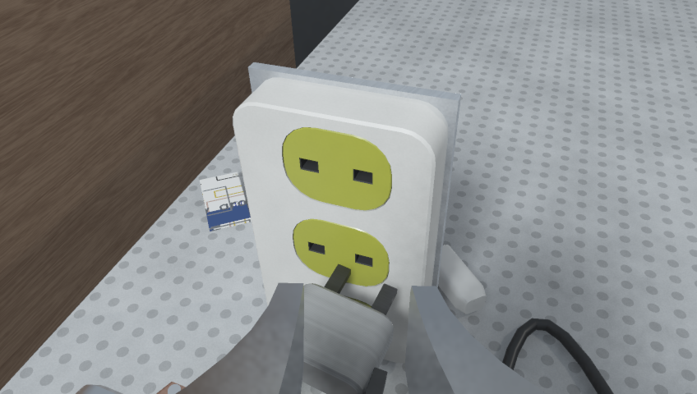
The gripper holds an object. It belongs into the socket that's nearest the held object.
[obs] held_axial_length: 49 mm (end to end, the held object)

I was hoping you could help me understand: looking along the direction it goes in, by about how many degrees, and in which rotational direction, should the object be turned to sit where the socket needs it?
5° counterclockwise

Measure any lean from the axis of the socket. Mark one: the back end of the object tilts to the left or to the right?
left

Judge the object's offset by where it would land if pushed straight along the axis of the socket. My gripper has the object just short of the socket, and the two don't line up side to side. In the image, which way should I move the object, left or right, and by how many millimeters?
Left, 15.3 mm

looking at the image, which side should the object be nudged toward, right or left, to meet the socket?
left

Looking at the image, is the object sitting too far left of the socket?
No

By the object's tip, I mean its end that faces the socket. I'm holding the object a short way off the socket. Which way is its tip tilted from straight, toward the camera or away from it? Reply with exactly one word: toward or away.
toward

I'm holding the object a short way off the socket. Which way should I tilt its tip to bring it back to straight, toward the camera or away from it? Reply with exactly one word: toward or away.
away

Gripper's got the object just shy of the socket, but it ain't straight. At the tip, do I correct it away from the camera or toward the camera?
Away

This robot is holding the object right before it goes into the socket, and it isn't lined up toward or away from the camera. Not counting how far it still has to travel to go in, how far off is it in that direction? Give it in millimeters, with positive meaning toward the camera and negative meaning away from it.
-3.9 mm
